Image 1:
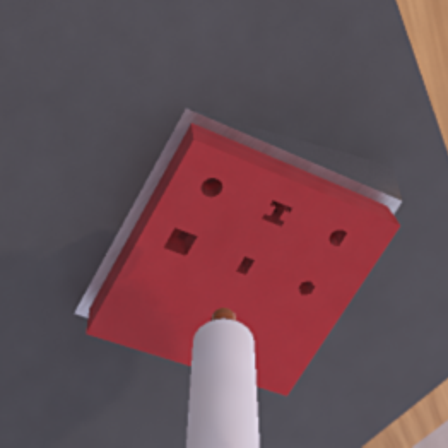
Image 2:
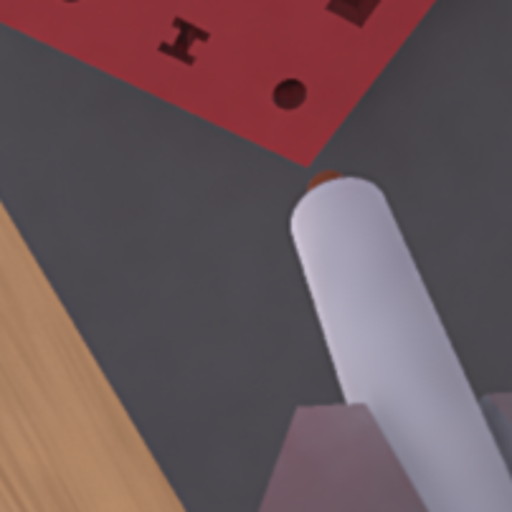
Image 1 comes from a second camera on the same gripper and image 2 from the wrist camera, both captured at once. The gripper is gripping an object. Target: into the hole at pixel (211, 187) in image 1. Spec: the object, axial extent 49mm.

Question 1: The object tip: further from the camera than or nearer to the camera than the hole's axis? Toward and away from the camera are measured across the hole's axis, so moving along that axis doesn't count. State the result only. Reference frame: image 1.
further

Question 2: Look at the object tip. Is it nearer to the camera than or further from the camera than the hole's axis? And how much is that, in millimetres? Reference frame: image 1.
further, 6.2 mm

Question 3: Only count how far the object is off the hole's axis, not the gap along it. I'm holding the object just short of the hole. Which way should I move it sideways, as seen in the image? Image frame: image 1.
Right.

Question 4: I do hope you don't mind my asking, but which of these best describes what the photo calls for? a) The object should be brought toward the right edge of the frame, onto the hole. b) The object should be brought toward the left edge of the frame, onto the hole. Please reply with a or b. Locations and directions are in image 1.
a

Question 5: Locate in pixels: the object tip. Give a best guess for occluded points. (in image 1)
(223, 317)

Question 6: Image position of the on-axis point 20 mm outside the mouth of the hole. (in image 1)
(222, 247)

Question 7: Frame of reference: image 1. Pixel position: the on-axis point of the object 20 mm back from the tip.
(222, 425)

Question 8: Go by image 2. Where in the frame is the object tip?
(326, 185)

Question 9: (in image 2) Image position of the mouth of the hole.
(289, 94)

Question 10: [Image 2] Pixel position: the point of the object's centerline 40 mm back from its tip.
(443, 490)

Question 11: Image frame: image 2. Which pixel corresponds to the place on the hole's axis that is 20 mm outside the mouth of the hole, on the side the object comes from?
(302, 182)

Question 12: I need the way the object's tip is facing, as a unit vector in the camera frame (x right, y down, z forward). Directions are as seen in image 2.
[-0.06, -0.72, 0.69]

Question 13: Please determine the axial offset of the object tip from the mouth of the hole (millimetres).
29.9 mm

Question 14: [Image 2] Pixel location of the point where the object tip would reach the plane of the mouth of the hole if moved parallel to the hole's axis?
(302, 49)

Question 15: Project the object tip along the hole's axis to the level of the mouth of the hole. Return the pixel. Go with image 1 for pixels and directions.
(207, 214)
